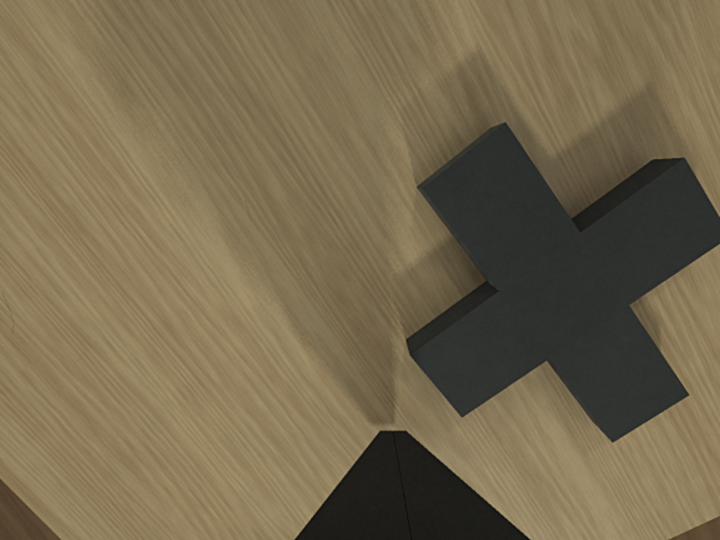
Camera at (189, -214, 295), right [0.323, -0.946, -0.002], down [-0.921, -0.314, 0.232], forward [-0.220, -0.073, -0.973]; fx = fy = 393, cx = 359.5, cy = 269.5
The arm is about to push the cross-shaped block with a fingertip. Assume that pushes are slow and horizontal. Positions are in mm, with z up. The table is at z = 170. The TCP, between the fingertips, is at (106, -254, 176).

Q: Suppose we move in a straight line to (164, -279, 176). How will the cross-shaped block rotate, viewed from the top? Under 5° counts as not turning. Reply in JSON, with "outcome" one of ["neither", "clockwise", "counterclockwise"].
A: {"outcome": "neither"}

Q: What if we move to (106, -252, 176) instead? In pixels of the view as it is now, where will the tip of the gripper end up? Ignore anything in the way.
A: (387, 444)
